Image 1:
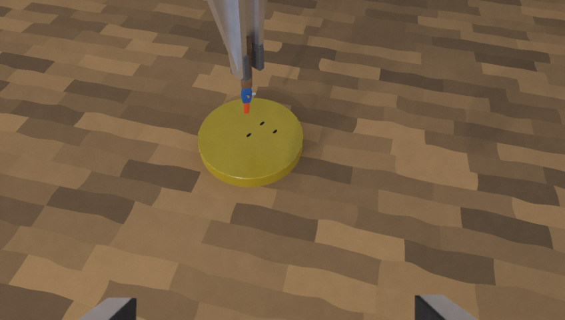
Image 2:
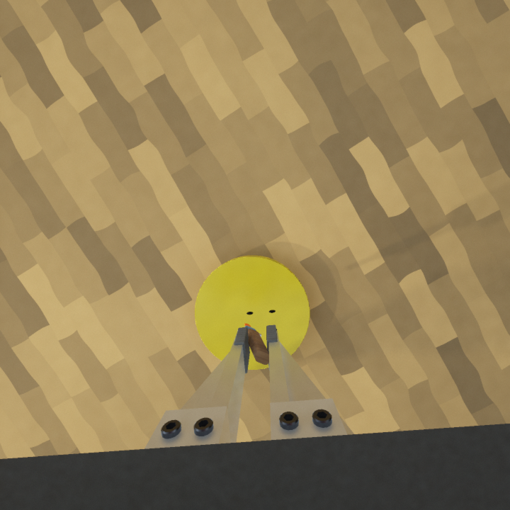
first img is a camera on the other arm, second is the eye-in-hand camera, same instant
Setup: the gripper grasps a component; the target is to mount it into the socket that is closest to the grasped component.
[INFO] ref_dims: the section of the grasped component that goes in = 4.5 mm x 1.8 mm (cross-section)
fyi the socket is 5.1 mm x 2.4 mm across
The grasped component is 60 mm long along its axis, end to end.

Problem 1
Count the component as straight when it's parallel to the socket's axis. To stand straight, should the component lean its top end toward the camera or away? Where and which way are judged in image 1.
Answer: toward
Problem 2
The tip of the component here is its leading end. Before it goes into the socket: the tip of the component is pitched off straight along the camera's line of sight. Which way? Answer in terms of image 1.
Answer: Toward the lens
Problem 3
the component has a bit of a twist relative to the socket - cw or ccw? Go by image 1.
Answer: cw
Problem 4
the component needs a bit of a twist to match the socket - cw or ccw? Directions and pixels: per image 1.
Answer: ccw
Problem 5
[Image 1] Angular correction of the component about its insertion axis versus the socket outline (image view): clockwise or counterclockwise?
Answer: counterclockwise
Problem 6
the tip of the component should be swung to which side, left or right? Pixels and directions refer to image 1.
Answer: right
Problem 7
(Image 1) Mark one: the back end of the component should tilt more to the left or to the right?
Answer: left
